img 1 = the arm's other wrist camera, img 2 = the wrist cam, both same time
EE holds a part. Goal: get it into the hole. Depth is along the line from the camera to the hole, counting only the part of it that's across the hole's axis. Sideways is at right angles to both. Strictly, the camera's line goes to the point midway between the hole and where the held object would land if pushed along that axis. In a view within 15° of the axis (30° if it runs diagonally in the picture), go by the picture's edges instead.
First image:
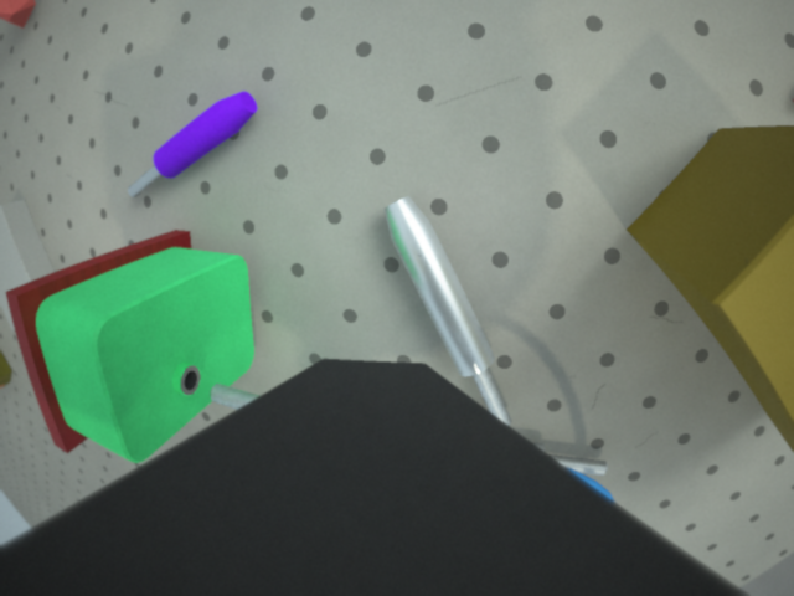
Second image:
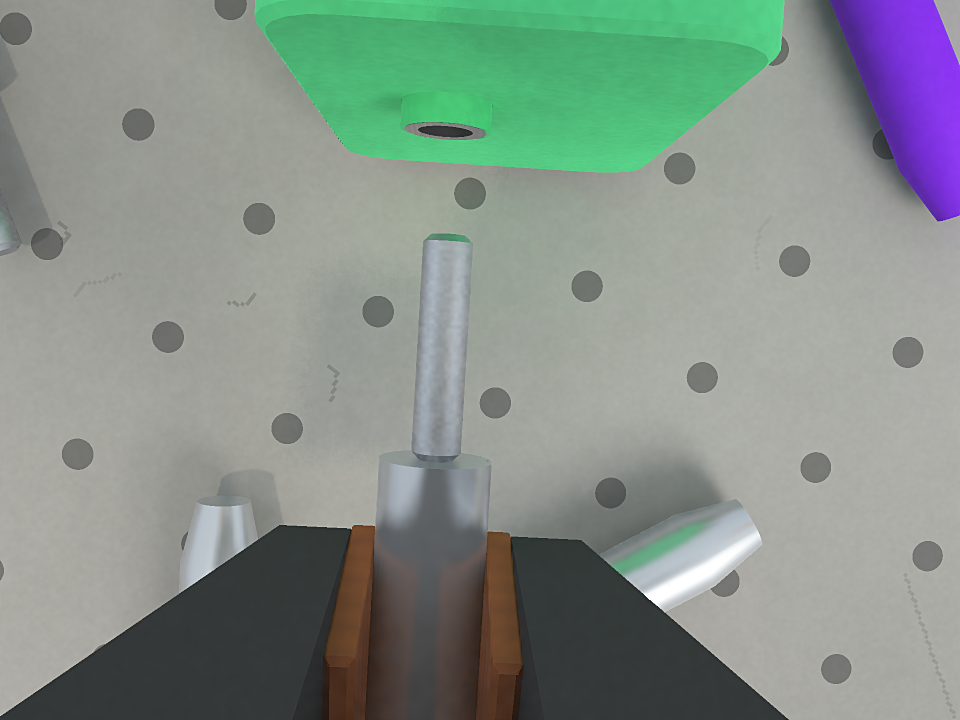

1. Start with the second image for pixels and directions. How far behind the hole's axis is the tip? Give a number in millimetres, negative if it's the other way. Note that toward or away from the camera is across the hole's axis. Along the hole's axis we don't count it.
-2.3
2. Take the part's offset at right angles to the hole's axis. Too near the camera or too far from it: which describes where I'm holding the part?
Too near the camera.
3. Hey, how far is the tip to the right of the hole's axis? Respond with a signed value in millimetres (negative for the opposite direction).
+0.7
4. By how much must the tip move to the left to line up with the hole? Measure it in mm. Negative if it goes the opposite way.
+0.7
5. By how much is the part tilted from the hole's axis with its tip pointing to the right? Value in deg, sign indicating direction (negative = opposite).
0
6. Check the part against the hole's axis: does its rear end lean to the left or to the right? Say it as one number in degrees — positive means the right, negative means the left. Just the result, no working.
0
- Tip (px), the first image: (214, 392)
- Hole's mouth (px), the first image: (190, 380)
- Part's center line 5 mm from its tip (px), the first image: (233, 398)
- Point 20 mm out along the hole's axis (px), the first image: (266, 403)
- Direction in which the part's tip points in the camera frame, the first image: [-0.96, -0.14, 0.23]
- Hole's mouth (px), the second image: (445, 131)
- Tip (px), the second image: (448, 235)
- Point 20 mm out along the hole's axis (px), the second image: (431, 375)
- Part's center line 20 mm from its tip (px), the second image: (434, 483)
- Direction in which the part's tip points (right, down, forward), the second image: [0.06, -1.00, -0.05]
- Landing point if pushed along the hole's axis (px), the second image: (454, 125)
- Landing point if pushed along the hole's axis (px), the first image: (183, 382)
